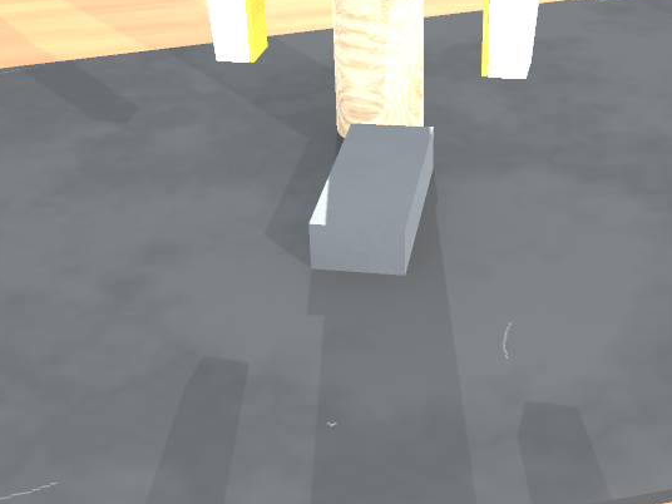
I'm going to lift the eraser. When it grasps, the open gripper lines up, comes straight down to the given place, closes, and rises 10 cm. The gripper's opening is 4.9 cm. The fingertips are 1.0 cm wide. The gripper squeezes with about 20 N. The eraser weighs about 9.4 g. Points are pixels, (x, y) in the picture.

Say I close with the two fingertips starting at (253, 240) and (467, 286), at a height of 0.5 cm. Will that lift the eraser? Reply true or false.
false
